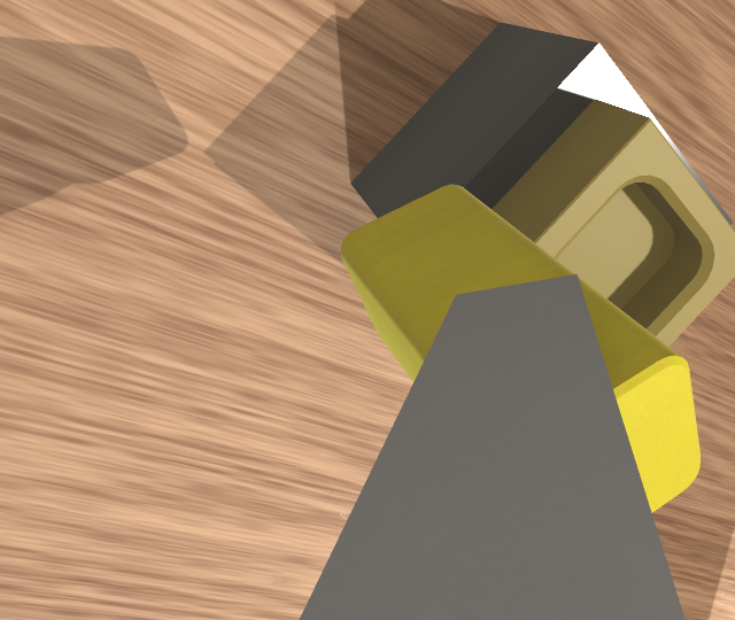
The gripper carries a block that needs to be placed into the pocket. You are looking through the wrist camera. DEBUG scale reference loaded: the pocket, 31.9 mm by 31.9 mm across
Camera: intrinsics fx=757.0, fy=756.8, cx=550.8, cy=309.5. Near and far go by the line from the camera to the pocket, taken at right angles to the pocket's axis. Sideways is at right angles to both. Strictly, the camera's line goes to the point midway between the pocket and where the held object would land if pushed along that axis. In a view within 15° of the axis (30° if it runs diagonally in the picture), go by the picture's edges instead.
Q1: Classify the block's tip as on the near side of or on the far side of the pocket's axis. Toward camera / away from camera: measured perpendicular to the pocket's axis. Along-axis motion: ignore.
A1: Near side
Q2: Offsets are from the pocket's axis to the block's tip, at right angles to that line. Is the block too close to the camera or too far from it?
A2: Too close
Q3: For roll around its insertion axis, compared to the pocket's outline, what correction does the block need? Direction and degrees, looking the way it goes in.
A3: Counterclockwise 24.2°
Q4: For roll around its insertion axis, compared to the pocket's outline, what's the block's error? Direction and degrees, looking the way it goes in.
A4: Clockwise 24.2°
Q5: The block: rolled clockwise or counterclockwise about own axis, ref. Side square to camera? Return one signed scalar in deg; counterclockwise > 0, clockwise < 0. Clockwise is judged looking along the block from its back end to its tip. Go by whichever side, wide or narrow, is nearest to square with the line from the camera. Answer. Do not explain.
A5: -18.9
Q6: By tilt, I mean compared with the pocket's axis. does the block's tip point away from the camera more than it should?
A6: no
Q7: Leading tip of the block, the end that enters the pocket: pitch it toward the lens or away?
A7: Away
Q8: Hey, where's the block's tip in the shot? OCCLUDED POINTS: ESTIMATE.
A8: [421, 263]
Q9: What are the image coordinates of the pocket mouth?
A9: [634, 270]
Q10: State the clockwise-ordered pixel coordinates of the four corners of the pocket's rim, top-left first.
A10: [645, 170], [717, 260], [624, 360], [541, 281]
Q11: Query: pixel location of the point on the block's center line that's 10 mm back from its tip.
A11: [443, 286]
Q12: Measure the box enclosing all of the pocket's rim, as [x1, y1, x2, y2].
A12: [541, 170, 717, 360]
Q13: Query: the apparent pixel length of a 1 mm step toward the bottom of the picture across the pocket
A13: 4.5
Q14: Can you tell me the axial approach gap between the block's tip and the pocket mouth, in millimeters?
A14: 4.7
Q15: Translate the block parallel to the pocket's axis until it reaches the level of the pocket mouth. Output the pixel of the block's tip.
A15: [414, 255]
